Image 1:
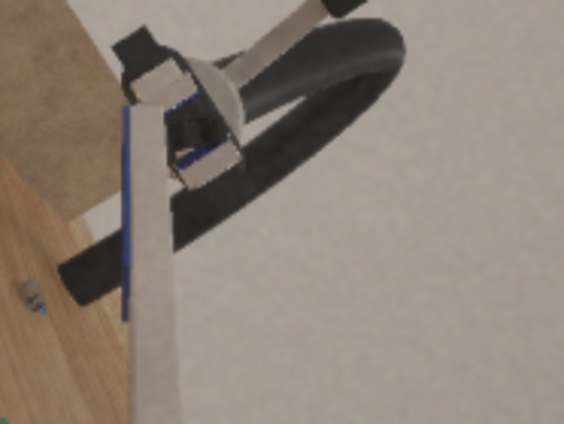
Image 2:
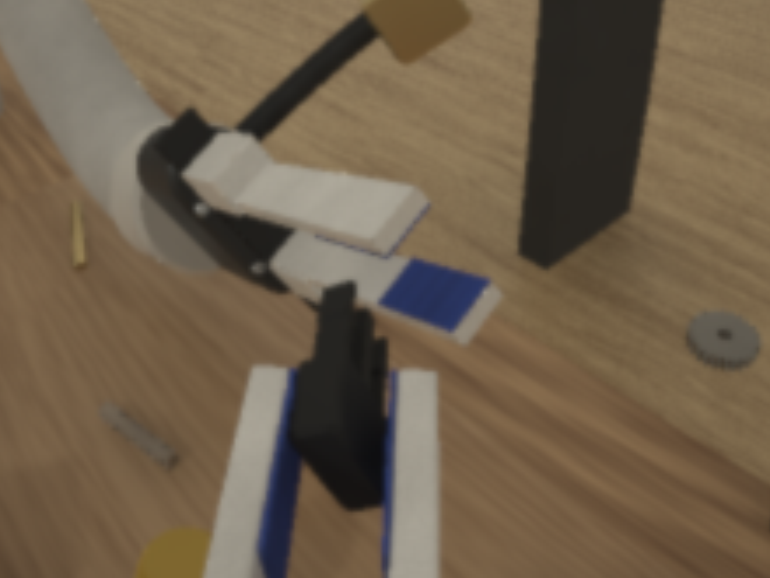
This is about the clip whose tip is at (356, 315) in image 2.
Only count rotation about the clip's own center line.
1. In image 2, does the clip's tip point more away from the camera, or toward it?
away

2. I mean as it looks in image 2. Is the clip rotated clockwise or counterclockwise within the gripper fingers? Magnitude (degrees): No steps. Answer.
counterclockwise, 22°

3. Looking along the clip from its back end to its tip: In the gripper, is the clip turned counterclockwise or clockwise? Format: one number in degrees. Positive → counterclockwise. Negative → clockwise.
22

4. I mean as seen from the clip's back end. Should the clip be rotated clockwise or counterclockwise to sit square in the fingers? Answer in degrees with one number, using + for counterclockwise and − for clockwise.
-22
